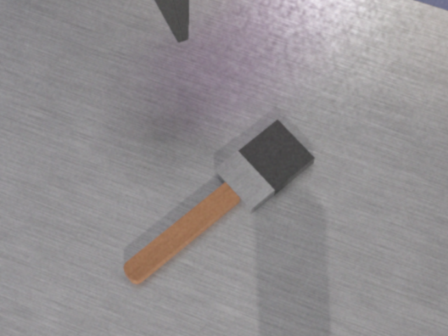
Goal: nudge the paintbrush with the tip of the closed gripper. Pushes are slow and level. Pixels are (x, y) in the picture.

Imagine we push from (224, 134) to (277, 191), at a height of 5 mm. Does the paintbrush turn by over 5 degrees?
Yes.
